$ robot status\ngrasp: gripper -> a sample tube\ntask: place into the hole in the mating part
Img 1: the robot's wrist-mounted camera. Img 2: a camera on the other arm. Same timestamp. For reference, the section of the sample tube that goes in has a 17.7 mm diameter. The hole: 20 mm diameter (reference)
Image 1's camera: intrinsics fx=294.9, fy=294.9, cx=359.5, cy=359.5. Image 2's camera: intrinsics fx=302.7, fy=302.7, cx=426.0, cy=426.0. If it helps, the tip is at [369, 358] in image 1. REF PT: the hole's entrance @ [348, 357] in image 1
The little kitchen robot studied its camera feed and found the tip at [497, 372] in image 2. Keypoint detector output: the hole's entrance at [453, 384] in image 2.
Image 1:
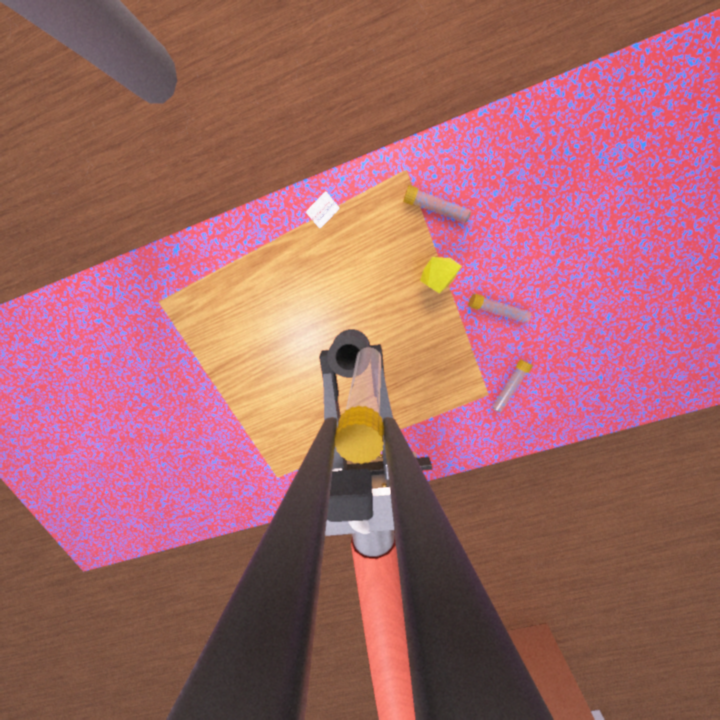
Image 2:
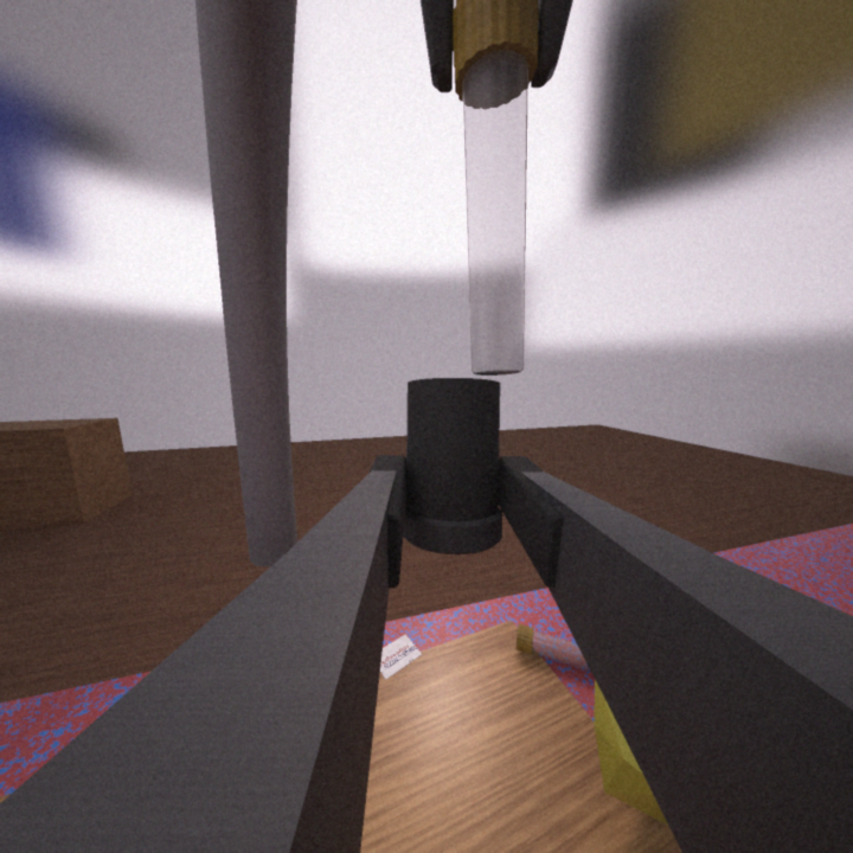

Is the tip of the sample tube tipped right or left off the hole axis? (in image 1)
right
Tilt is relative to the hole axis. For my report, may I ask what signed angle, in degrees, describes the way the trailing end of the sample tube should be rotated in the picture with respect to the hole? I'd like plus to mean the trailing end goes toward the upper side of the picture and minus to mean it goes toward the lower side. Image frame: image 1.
+15°
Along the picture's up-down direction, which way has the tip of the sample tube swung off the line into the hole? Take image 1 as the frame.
Upward
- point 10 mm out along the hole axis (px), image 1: [348, 359]
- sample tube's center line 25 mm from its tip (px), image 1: [367, 373]
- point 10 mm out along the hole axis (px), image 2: [453, 355]
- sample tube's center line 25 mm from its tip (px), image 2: [496, 294]
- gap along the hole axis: 4 mm
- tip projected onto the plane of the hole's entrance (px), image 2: [497, 384]
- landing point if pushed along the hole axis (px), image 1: [368, 357]
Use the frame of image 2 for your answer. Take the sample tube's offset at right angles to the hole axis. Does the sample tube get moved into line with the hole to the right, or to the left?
left
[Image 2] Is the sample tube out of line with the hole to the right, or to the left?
right
